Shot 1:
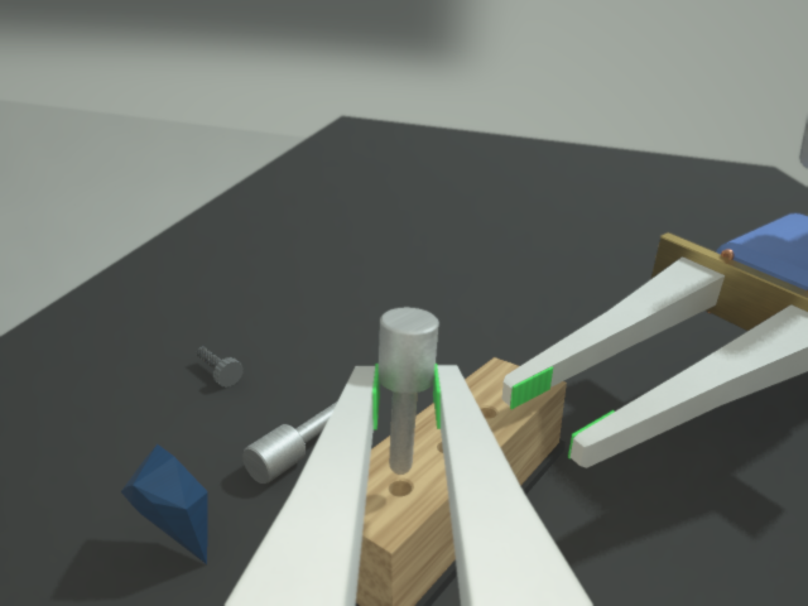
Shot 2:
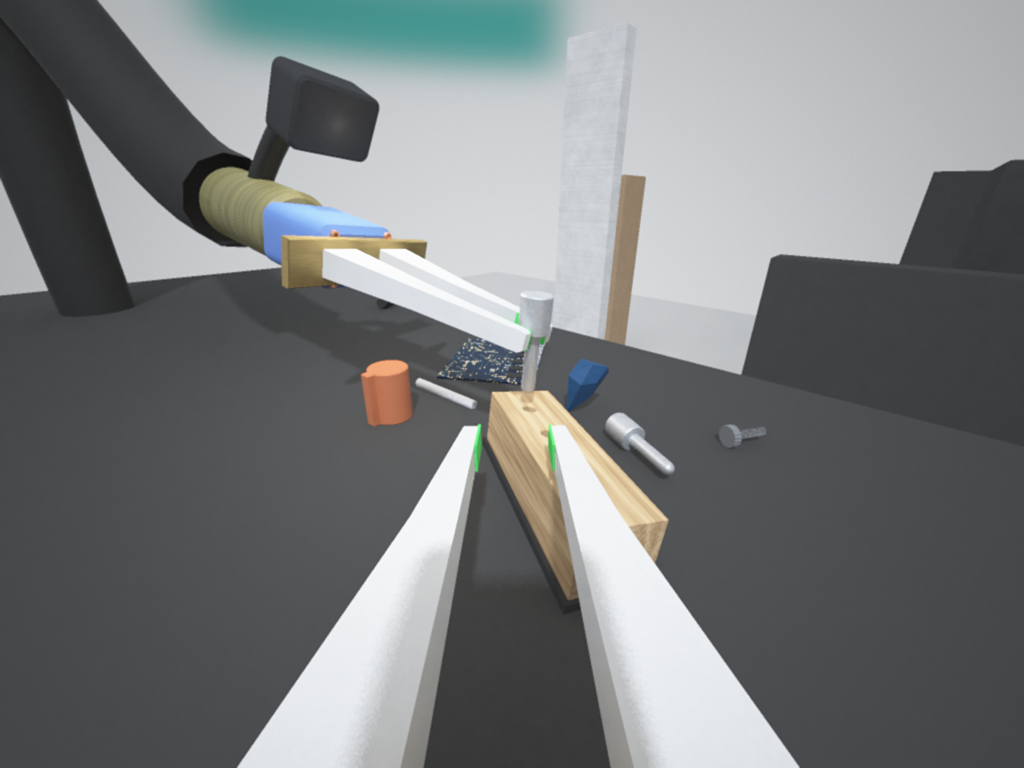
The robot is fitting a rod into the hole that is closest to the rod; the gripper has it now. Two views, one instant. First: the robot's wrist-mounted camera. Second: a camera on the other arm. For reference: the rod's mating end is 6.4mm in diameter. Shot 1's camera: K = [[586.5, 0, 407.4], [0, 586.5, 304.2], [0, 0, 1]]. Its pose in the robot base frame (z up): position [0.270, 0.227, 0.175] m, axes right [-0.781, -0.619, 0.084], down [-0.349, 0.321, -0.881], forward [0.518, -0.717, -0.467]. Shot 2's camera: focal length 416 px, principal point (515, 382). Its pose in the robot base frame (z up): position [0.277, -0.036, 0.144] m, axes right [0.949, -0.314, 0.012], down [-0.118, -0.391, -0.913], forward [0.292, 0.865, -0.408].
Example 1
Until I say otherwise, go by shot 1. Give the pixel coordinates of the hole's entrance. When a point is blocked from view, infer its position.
(400, 486)
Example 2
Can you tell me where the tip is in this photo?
(400, 471)
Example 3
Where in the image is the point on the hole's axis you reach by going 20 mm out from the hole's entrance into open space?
(399, 428)
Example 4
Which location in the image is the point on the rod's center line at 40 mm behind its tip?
(408, 342)
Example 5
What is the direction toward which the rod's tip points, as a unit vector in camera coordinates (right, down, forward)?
[-0.05, 0.91, 0.41]
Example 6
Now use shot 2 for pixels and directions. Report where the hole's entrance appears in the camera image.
(529, 408)
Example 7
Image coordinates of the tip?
(527, 392)
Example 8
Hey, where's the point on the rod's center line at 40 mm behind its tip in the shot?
(536, 309)
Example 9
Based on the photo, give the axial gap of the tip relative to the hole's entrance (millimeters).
7 mm
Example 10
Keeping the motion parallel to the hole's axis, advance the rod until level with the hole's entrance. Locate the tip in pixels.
(525, 407)
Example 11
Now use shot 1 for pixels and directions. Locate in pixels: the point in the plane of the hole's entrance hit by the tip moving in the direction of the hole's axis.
(400, 493)
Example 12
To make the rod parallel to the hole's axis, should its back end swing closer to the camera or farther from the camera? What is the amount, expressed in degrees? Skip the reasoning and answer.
0 degrees
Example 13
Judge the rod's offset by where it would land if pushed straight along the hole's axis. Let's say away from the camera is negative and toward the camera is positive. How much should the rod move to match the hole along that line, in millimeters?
-2 mm
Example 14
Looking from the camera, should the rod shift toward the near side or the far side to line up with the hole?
Far side
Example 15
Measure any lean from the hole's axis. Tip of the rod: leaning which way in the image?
Left
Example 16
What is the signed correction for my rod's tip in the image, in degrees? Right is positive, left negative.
3°
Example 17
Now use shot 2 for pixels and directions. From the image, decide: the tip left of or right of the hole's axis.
Left
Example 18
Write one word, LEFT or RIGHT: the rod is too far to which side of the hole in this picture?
LEFT
